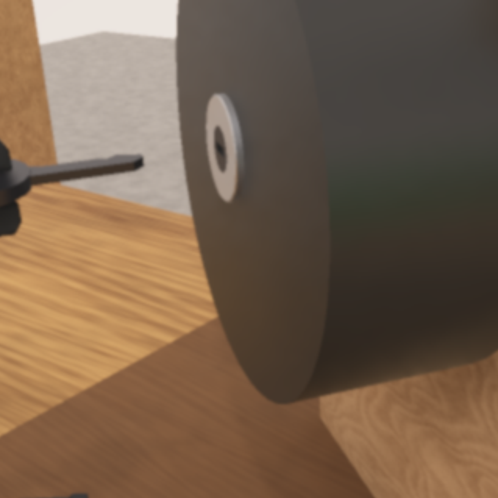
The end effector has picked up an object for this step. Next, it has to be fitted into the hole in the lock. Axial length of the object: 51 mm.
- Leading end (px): (142, 160)
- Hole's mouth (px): (220, 149)
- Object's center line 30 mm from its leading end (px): (16, 177)
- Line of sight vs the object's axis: 79°
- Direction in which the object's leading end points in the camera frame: [0.93, -0.19, 0.30]
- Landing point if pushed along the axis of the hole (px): (240, 148)
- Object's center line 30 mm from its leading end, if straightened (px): (16, 175)
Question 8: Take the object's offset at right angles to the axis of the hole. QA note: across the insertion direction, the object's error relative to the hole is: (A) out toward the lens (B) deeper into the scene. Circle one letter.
A
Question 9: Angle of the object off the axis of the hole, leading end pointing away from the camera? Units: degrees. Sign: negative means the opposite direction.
2
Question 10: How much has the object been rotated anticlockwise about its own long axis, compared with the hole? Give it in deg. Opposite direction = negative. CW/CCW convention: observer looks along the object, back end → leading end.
-2
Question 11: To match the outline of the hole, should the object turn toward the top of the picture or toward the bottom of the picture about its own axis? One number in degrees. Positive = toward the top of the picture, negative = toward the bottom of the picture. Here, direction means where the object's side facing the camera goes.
2
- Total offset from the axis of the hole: 20 mm
